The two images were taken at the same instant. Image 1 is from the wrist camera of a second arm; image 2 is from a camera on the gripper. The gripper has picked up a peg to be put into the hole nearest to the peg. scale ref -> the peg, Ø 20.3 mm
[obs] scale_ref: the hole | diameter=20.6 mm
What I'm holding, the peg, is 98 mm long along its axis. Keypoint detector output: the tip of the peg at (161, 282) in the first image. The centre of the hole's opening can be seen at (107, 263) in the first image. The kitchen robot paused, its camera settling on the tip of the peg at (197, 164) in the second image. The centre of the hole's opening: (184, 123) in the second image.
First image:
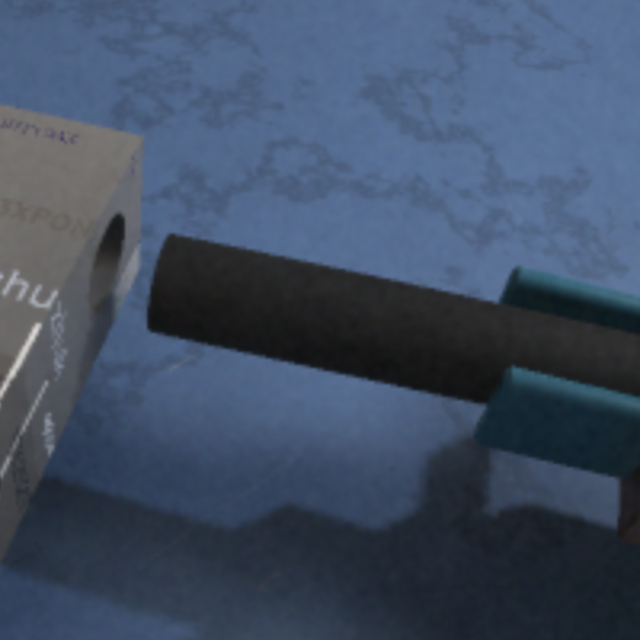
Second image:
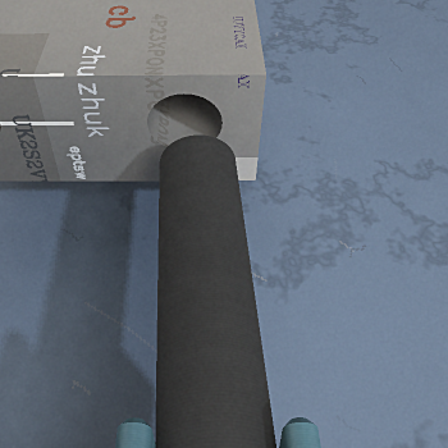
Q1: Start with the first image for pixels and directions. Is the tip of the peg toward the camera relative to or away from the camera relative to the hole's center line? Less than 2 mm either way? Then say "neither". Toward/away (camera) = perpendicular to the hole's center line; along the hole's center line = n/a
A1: Away

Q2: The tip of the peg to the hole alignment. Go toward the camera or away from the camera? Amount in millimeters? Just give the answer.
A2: Toward, 6.3 mm

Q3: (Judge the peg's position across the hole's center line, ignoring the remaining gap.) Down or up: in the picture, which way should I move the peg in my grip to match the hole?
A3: up

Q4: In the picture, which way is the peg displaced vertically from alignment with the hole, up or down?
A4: Down

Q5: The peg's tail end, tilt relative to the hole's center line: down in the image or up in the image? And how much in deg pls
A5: Up, 3°

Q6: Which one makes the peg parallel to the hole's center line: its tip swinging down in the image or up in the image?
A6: Up
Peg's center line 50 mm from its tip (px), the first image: (405, 335)
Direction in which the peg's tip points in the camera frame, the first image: [-0.96, -0.21, 0.20]
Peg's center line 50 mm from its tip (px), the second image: (208, 340)
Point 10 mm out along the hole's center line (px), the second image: (184, 148)
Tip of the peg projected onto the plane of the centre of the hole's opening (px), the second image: (197, 138)
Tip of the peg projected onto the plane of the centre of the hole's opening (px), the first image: (113, 269)

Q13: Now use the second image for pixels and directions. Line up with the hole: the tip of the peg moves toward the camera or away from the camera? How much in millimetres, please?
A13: Toward, 5.3 mm

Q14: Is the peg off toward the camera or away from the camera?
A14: away from the camera
